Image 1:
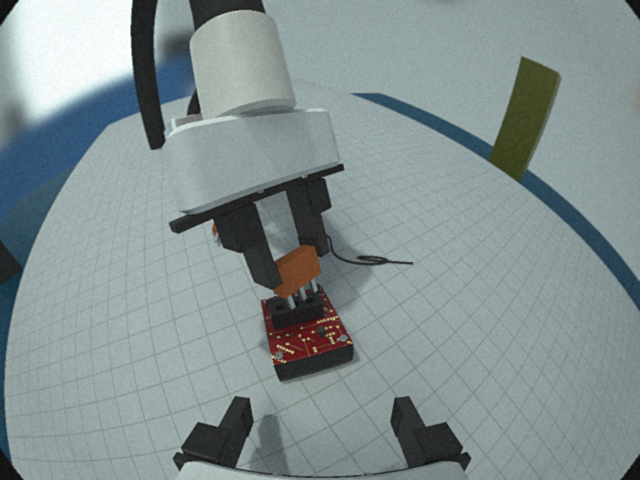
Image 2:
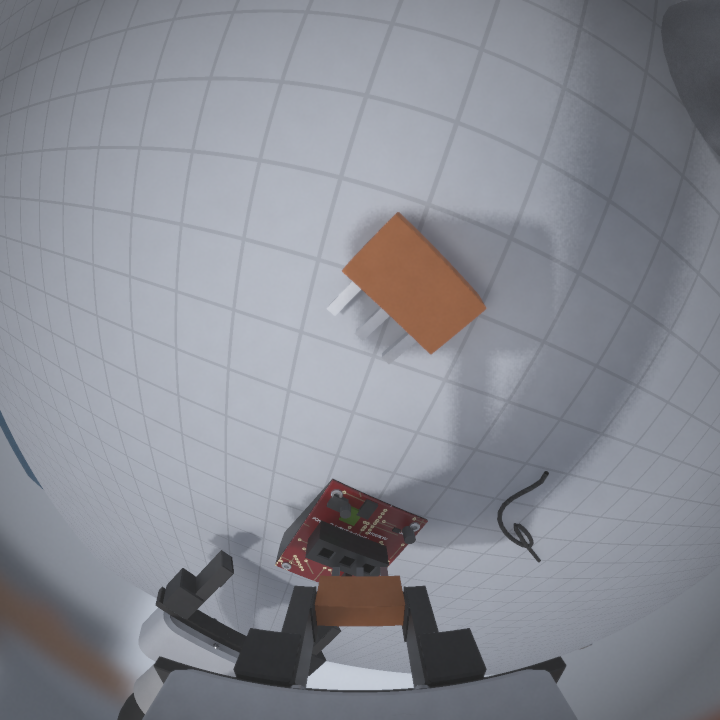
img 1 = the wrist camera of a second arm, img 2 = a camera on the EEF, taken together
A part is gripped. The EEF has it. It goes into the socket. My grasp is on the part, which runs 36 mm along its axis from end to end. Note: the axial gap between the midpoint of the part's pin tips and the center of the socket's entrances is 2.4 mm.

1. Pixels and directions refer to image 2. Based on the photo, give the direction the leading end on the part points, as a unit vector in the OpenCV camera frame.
[0.00, 0.00, 1.00]

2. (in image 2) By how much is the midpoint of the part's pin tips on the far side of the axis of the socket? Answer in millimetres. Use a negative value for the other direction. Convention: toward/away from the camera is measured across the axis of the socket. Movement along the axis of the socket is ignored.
4

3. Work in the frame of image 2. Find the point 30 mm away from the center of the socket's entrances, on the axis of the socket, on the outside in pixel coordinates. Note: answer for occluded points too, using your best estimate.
(347, 607)

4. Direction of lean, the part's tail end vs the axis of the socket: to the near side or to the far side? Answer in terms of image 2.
Near side

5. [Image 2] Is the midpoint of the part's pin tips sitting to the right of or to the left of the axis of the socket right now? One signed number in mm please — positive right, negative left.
6

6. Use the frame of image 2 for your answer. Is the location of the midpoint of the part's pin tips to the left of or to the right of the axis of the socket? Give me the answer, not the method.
Right

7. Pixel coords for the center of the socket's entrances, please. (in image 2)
(347, 562)

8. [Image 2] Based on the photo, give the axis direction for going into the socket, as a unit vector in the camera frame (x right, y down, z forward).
[-0.03, -0.19, 0.98]

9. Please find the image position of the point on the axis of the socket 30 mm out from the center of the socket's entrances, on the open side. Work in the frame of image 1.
(289, 270)

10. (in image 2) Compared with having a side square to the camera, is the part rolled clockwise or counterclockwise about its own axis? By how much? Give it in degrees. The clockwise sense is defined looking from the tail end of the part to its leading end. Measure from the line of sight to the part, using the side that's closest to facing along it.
0°

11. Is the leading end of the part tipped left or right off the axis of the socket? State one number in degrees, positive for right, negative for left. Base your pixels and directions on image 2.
2

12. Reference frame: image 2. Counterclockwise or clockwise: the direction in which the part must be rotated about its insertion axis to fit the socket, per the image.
clockwise

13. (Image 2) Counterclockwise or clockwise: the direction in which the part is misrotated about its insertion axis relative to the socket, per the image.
counterclockwise

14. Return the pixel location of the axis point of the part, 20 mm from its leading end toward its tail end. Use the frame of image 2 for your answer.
(360, 593)

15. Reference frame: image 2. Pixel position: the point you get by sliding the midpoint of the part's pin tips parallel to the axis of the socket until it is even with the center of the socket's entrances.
(359, 566)

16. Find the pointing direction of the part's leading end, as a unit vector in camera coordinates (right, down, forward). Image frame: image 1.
[0.23, 0.92, 0.33]

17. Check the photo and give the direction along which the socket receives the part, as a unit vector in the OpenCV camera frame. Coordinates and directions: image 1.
[0.07, 0.90, 0.43]

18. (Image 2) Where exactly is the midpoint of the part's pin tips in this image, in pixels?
(360, 569)

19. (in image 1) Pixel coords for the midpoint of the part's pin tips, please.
(303, 298)

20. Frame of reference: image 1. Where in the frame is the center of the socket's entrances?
(294, 303)

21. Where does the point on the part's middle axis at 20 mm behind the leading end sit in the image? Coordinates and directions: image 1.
(296, 276)

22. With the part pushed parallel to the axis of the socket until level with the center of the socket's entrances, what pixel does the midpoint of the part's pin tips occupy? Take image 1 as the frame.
(304, 301)
